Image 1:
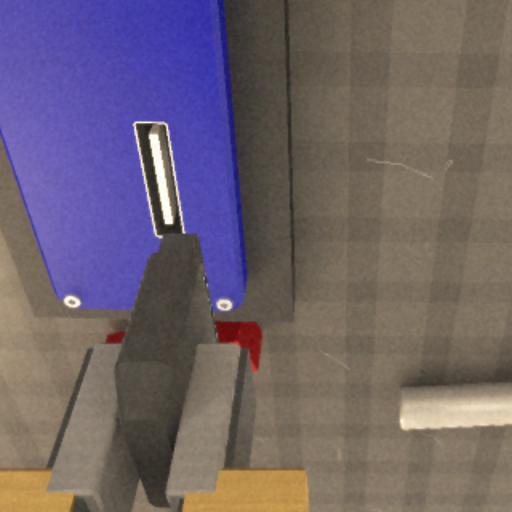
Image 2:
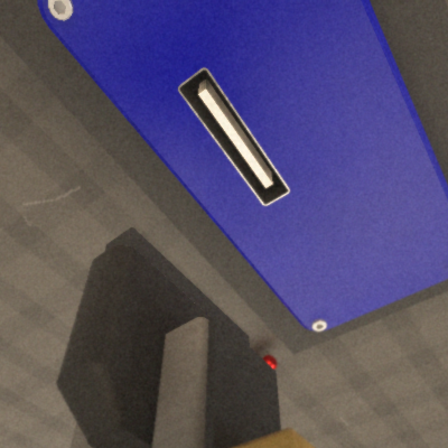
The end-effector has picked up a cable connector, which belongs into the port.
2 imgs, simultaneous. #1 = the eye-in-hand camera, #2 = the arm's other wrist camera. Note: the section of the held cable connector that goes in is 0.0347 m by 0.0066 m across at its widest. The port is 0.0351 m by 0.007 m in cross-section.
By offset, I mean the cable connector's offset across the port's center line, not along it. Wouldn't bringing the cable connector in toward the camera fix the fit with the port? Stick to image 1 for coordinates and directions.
No
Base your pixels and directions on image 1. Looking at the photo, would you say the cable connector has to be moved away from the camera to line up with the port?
Yes
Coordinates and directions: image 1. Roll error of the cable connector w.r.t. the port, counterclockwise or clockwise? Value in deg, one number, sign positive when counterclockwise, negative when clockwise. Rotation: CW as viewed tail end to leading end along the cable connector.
2
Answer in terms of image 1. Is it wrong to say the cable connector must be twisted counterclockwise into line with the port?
Yes
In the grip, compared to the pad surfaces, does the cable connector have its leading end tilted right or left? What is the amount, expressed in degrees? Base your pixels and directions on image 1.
0°
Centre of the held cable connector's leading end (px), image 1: [194, 296]
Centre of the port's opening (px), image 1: [161, 183]
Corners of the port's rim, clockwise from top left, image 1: [135, 122], [165, 123], [183, 236], [156, 236]
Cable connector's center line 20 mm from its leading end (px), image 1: [175, 380]
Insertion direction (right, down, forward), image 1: [0.00, -0.65, 0.76]
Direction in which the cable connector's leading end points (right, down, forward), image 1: [0.00, -0.65, 0.76]
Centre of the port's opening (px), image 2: [238, 143]
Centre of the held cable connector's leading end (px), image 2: [184, 294]
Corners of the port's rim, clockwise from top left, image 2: [178, 88], [205, 68], [289, 191], [265, 205]
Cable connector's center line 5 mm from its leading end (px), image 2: [182, 312]
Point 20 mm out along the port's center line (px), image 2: [239, 191]
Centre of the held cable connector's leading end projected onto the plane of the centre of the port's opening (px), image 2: [193, 185]
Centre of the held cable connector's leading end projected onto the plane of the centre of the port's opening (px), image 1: [221, 176]
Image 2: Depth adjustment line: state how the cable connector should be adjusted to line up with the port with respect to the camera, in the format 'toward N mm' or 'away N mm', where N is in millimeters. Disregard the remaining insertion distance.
toward 11 mm
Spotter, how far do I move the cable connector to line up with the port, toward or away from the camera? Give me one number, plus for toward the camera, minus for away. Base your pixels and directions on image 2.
+11 mm
